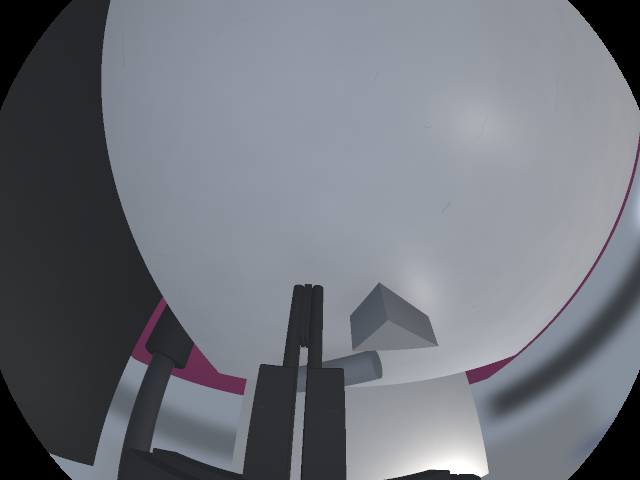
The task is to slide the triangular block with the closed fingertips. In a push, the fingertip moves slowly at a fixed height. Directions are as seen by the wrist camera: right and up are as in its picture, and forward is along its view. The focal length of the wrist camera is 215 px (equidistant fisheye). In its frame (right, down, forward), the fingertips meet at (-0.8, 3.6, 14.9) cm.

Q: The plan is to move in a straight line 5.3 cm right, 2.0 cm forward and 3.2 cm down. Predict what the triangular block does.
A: It slides along with almost no turn.
